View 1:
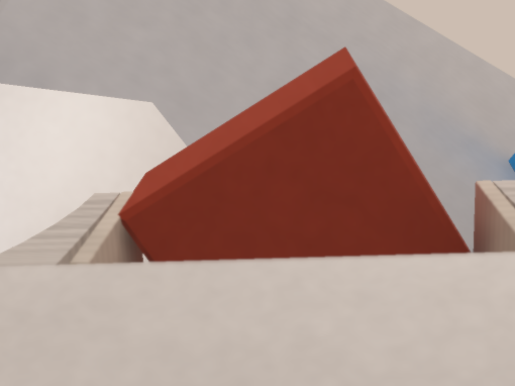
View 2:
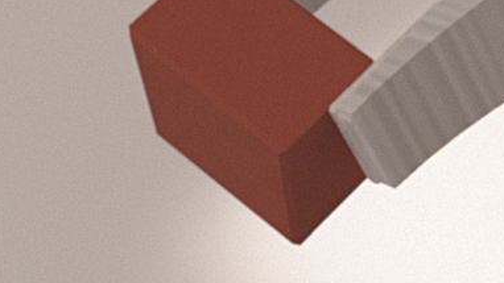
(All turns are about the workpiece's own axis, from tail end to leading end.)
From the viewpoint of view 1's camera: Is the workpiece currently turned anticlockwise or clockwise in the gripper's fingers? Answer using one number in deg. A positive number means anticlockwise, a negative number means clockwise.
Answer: 30
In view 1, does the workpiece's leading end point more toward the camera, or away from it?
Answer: away
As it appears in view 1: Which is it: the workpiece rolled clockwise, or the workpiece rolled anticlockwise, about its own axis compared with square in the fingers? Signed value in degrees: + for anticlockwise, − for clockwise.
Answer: 30
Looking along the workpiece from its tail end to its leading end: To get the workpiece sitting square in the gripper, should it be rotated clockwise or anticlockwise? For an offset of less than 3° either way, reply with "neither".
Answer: clockwise
